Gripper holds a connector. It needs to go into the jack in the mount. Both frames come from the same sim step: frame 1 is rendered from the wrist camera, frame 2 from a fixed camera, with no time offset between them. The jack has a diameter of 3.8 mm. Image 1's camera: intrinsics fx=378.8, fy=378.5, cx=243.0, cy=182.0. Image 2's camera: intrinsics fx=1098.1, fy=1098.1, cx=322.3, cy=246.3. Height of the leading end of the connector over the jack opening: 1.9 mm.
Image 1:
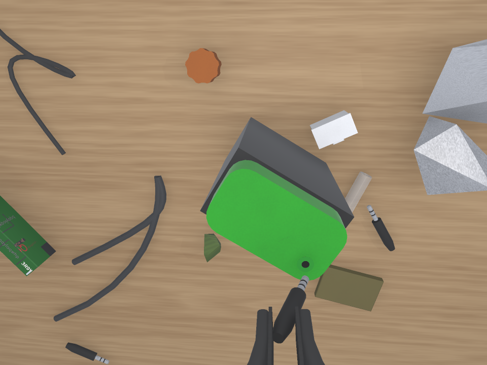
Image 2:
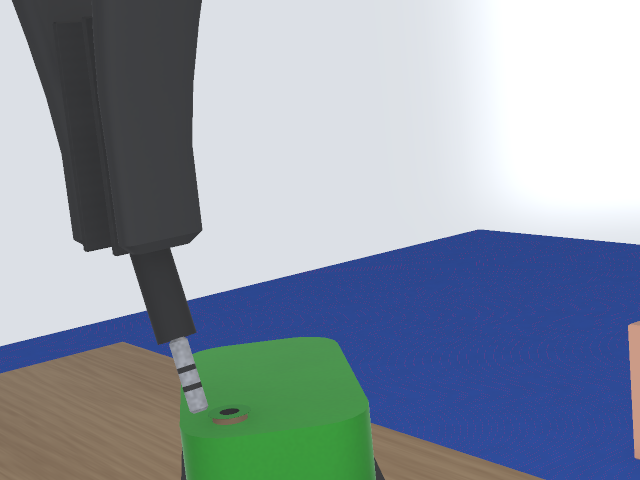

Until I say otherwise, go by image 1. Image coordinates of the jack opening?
[305, 264]
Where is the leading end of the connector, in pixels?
[305, 278]
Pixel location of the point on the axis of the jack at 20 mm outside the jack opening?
[309, 288]
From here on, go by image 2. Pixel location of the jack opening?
[229, 411]
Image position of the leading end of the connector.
[200, 411]
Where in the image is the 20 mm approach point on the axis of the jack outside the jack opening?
[217, 308]
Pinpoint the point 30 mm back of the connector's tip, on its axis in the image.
[151, 256]
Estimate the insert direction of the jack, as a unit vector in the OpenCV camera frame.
[0.10, 0.98, 0.17]
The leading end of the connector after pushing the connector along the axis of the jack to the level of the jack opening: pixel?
[201, 421]
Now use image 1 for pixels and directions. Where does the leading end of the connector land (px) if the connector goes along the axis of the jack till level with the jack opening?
[305, 276]
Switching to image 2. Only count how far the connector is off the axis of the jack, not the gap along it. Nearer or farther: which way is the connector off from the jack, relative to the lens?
Nearer
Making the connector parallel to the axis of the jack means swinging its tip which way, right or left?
left
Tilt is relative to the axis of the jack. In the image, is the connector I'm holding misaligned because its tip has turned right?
Yes
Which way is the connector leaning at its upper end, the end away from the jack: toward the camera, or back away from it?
Back away from it
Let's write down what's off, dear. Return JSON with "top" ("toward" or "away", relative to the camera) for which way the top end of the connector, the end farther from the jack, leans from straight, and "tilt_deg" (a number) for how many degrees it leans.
{"top": "away", "tilt_deg": 15}
